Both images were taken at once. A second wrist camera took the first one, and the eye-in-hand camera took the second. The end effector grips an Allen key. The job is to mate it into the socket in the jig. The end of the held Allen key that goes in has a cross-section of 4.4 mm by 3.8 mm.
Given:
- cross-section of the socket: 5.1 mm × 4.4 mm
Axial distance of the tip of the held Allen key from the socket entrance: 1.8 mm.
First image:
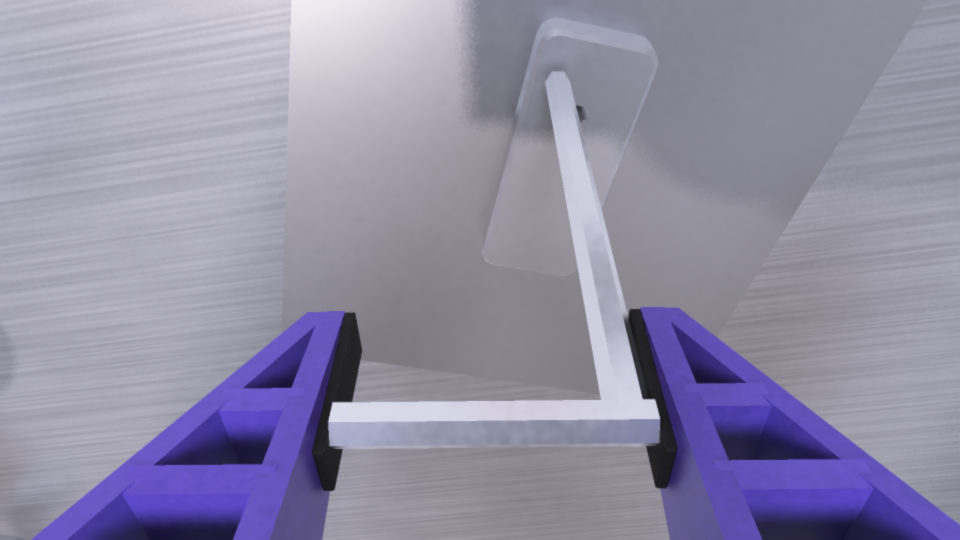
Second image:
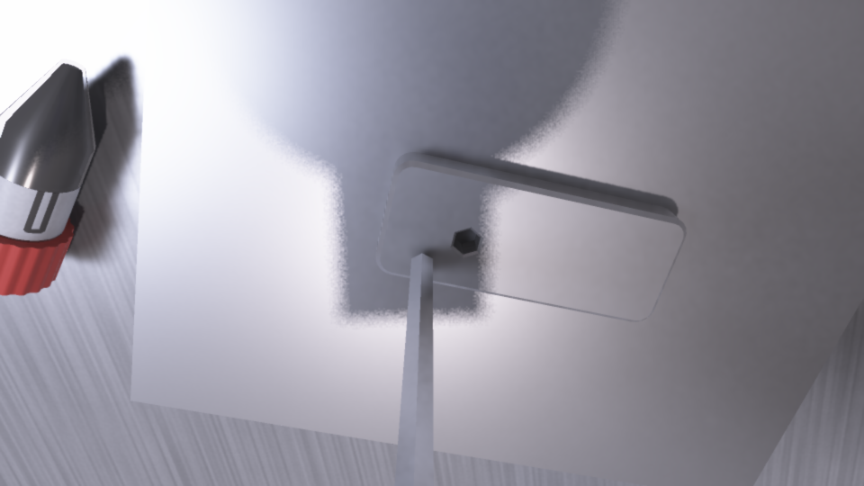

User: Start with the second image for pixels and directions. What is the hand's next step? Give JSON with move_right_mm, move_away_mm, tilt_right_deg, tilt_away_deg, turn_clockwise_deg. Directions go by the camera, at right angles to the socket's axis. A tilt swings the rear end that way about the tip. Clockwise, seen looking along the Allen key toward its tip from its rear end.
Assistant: {"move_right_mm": 8.3, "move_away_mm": -2.4, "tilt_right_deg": 1, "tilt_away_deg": 0, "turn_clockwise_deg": 13}
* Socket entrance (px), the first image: (571, 117)
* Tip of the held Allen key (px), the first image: (557, 81)
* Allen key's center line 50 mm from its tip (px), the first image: (593, 250)
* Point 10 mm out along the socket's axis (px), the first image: (577, 144)
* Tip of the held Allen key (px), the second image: (422, 263)
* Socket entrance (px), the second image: (466, 242)
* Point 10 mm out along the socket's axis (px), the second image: (471, 267)
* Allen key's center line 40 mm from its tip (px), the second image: (417, 412)
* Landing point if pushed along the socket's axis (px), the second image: (422, 259)
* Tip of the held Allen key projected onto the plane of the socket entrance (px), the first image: (556, 77)
